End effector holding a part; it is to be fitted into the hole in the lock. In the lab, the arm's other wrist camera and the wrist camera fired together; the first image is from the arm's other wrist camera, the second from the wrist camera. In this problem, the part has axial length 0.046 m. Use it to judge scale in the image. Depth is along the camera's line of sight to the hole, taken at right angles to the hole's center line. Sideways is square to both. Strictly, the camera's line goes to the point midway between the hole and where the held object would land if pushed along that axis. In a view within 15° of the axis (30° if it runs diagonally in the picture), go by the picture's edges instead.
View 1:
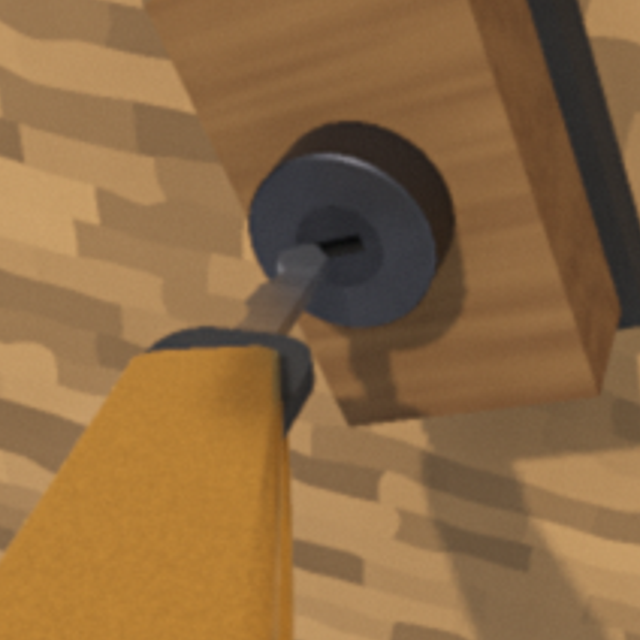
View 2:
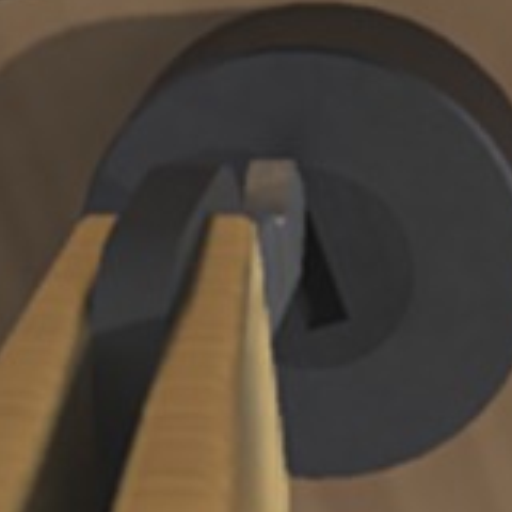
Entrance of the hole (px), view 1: (339, 246)
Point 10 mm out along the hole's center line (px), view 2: (284, 324)
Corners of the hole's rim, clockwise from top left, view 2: (265, 220), (307, 208), (349, 319), (307, 331)
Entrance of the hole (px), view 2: (307, 270)
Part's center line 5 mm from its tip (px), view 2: (270, 227)
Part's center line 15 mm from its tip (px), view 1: (273, 307)
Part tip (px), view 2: (283, 202)

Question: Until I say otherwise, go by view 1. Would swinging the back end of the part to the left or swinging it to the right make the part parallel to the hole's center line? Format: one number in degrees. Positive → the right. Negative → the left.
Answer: 0

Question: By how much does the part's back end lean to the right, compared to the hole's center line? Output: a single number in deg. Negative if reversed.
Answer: 0
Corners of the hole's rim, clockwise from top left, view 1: (312, 243), (358, 233), (366, 250), (320, 259)

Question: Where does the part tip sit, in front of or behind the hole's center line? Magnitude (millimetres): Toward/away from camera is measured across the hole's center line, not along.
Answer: Behind, 3.7 mm
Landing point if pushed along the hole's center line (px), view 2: (283, 201)
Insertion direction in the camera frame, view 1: [0.27, -0.59, 0.76]

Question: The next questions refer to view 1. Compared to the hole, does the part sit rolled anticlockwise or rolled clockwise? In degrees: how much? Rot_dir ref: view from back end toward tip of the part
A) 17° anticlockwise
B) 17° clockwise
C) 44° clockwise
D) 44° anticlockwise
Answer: B

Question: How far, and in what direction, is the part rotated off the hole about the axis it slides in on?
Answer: 17 degrees clockwise
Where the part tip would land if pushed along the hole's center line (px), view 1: (311, 251)
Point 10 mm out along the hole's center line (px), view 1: (315, 282)
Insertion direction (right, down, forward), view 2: [0.00, -0.36, 0.93]
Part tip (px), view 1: (311, 252)
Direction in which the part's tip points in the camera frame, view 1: [0.27, -0.59, 0.76]
